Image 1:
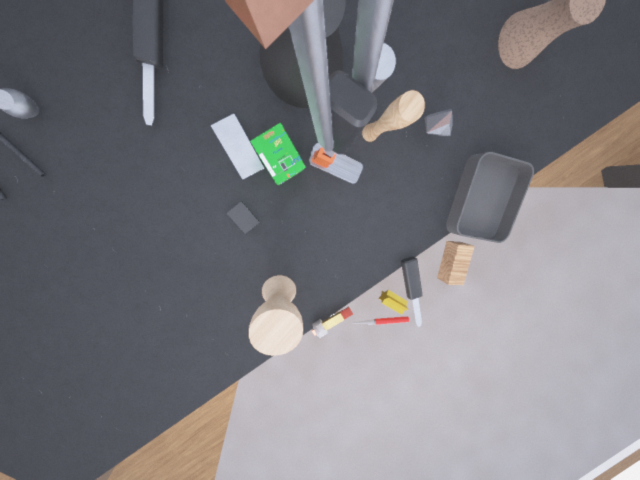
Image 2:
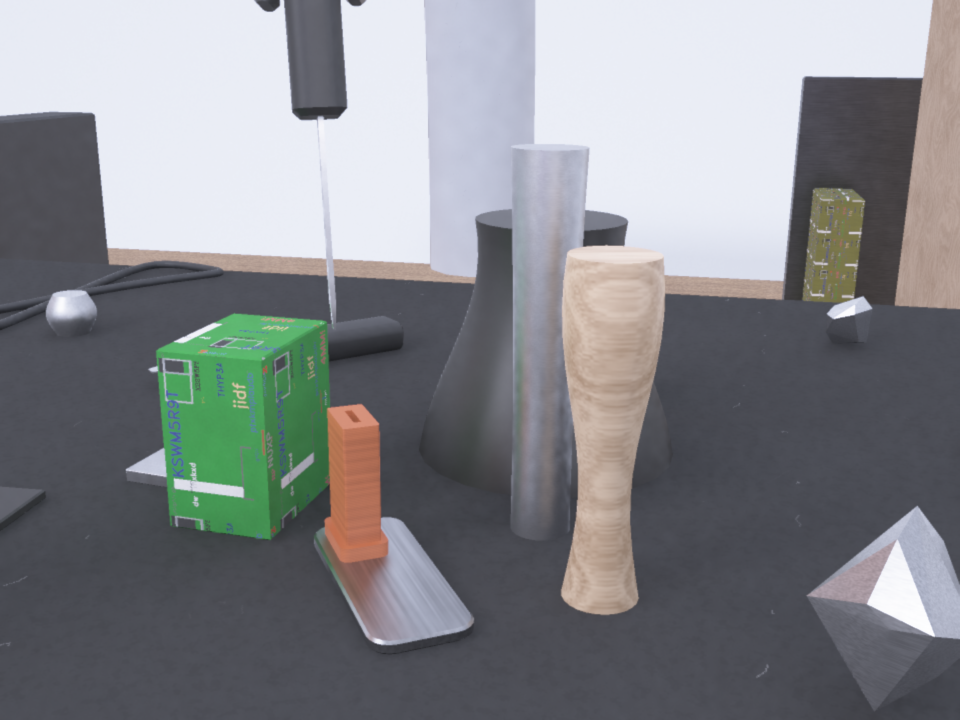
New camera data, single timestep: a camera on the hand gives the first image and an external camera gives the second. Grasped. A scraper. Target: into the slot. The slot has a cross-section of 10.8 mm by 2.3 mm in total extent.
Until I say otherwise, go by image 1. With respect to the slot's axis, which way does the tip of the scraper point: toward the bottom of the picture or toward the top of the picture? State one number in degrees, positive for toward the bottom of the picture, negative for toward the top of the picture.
2.3
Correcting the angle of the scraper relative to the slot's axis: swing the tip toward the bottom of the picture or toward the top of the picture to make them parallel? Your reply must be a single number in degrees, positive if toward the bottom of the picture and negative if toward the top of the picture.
-2.3
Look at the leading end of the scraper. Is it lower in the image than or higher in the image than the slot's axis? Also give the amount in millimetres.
lower, 2.9 mm
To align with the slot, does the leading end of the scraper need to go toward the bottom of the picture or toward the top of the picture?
up
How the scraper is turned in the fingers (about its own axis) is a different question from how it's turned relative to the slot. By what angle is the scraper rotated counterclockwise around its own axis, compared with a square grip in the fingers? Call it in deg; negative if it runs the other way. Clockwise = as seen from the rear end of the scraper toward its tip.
16.6
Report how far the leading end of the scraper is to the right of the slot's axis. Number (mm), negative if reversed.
-3.6
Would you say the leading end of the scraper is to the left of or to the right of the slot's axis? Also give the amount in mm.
left, 3.6 mm
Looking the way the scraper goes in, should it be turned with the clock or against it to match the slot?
Against it
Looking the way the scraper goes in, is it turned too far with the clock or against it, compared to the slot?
With it
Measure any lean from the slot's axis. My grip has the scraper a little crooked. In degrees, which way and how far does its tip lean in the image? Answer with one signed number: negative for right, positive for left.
-6.8°
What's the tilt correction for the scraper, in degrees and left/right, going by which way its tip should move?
6.8° left
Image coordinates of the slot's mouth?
(326, 155)
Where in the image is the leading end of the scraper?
(328, 154)
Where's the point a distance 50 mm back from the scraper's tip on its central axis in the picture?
(332, 142)
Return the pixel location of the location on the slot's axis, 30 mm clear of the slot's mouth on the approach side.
(332, 151)
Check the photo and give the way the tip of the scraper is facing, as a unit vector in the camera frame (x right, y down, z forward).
[-0.03, -0.20, 0.98]
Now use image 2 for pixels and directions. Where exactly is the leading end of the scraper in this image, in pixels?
(334, 328)
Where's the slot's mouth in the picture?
(352, 416)
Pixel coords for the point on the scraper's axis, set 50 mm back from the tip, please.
(322, 150)
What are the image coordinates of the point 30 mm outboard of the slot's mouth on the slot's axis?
(349, 316)
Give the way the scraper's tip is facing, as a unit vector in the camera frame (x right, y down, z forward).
[0.04, 0.98, 0.17]
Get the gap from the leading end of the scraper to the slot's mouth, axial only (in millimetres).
26.2 mm
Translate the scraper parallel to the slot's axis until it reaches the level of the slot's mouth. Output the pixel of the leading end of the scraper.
(337, 415)
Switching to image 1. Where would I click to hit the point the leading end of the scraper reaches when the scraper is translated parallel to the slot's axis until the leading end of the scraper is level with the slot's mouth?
(323, 158)
